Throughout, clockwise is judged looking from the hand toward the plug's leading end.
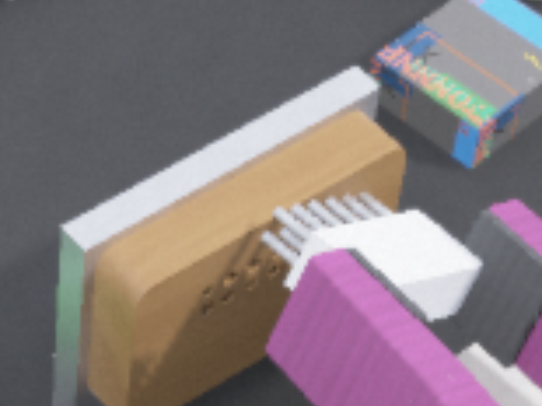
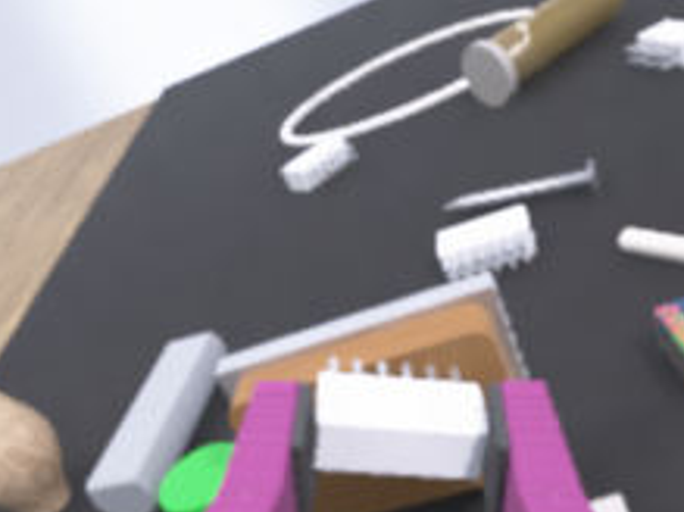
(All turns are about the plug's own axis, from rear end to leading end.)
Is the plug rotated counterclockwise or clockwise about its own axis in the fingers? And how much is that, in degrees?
clockwise, 7.8°
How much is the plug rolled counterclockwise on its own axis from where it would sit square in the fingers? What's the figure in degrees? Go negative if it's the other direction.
-7.8
